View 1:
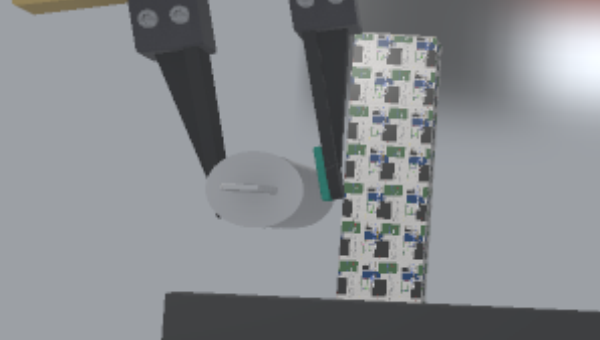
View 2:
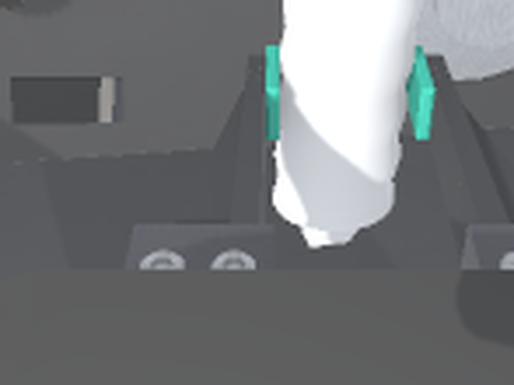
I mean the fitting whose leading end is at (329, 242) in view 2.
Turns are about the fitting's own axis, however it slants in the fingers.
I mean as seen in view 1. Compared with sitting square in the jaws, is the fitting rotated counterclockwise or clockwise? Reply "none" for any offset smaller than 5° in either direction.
Clockwise
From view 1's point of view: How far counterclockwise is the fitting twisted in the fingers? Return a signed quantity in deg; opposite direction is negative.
-13
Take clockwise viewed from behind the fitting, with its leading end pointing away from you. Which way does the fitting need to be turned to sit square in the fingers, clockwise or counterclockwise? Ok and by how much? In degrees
Clockwise, 13°
